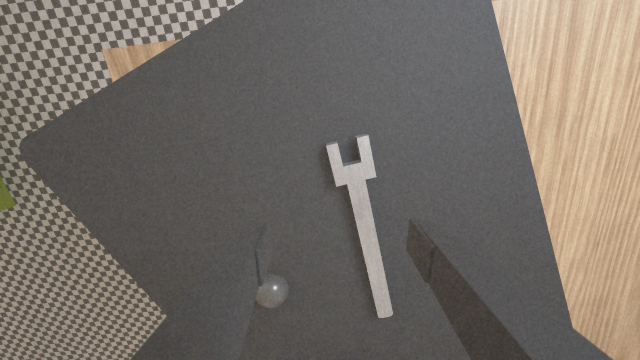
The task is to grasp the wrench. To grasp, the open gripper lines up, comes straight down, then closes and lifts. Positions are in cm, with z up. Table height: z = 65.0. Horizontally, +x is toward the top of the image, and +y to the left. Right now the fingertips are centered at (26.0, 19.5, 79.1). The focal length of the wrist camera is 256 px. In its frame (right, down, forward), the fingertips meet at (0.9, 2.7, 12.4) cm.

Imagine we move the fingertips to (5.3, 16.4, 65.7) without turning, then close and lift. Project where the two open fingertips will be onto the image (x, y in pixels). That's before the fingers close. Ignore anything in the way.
(324, 325) and (377, 324)

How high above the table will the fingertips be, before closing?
0.7 cm

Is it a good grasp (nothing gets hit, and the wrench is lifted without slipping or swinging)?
No.

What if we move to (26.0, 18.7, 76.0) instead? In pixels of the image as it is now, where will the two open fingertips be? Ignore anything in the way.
(292, 208) and (402, 206)

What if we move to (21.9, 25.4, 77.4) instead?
(180, 282) and (291, 280)

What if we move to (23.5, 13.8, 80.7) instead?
(391, 302) and (535, 299)

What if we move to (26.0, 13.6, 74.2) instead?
(371, 196) and (469, 195)

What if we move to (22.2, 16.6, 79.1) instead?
(328, 298) and (452, 296)

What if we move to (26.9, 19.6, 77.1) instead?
(272, 203) and (393, 200)

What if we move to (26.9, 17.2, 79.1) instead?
(318, 220) and (457, 217)
